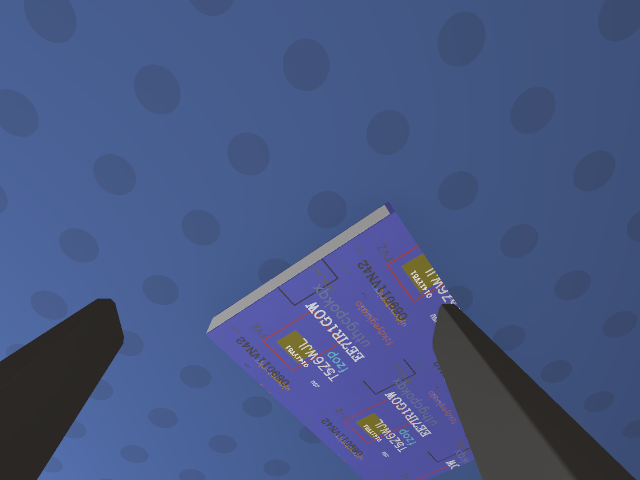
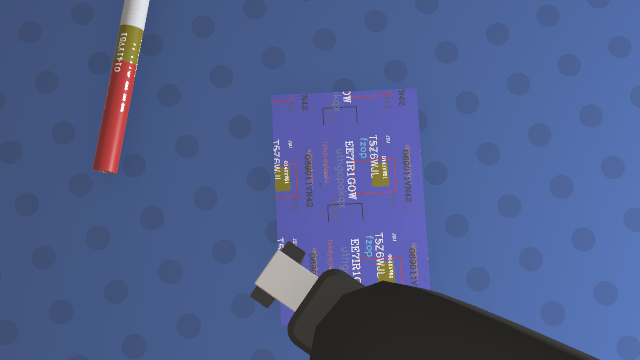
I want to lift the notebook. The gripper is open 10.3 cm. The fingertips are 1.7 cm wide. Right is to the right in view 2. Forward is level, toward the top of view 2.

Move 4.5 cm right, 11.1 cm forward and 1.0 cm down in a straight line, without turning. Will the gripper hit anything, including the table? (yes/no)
no
